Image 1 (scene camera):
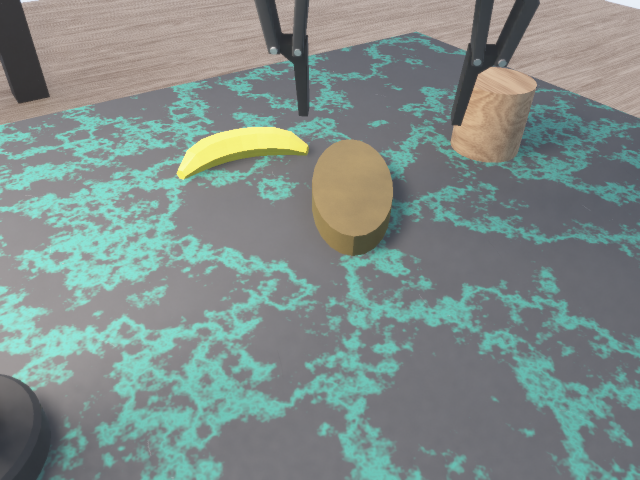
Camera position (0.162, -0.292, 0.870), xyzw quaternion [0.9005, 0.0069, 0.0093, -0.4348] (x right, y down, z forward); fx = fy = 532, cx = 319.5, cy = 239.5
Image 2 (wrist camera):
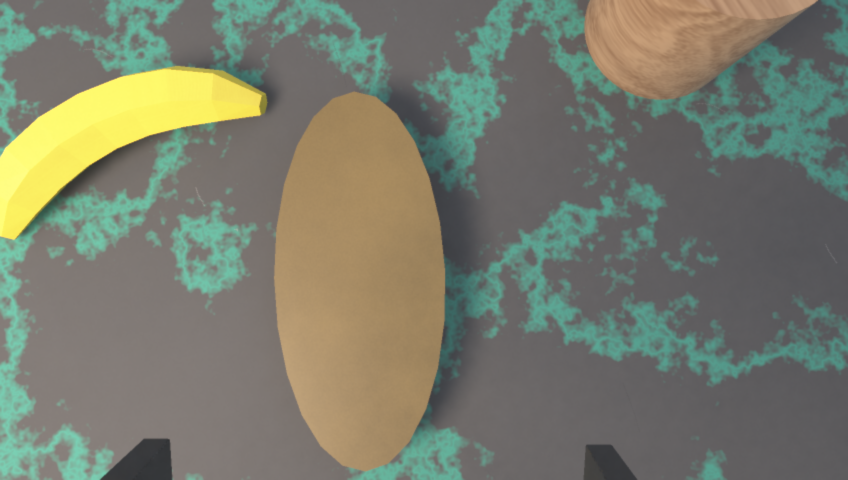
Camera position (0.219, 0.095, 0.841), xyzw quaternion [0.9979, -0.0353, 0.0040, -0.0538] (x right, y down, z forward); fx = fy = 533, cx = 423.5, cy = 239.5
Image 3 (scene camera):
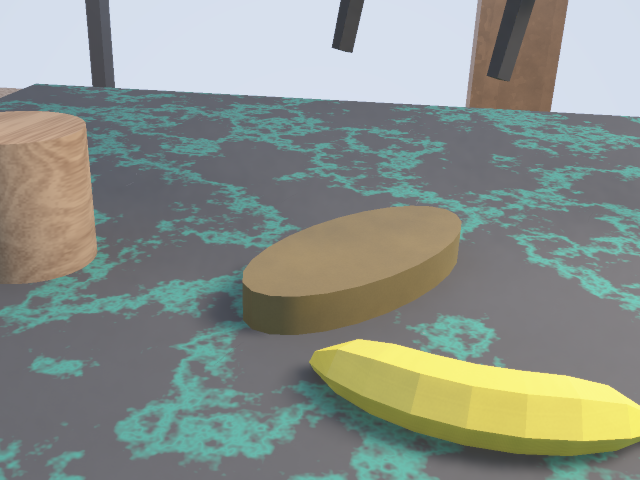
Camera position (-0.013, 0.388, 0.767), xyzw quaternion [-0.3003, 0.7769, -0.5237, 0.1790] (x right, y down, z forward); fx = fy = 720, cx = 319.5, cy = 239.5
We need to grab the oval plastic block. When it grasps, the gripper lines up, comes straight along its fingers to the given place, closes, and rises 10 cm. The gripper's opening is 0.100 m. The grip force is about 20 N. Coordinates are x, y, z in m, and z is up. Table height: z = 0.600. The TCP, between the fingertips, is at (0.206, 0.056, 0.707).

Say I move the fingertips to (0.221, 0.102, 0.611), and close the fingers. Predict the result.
A finger hits the oval plastic block on the way in.
